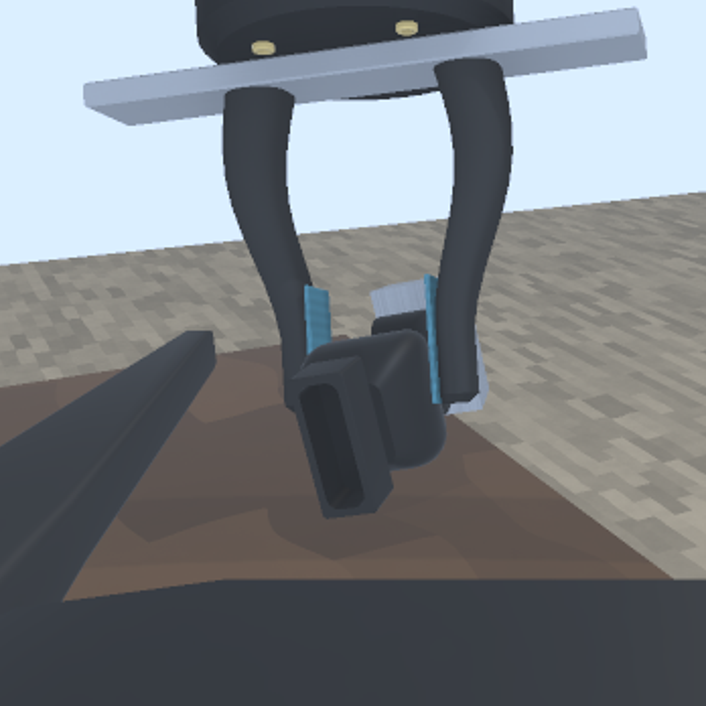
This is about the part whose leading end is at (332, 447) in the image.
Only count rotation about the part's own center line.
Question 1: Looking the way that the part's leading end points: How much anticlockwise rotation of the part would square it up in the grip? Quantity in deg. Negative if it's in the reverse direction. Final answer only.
4.3
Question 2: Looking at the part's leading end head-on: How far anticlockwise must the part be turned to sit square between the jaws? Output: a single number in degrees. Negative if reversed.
-4.3
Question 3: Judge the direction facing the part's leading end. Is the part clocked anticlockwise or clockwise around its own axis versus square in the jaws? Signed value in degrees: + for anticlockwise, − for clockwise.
4.3
